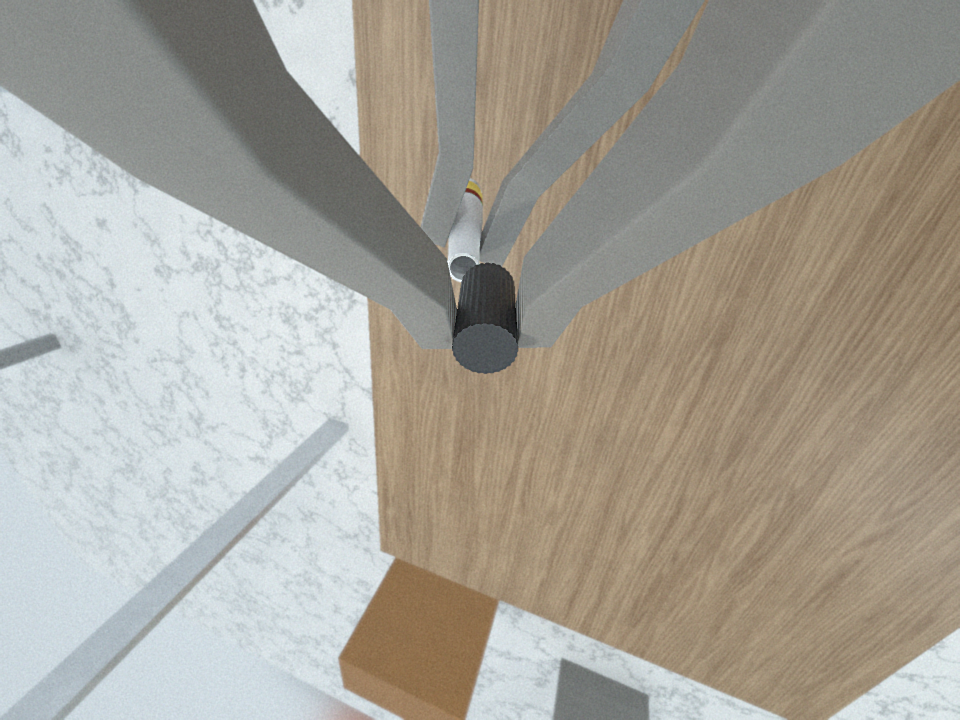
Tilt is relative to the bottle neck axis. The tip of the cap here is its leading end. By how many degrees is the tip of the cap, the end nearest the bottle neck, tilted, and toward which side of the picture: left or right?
3° to the right

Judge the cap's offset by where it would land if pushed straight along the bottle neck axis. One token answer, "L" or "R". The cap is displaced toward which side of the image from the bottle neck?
R

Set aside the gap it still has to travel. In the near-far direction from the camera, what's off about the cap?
It's too far from the camera.

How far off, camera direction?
1 mm too far from the camera.
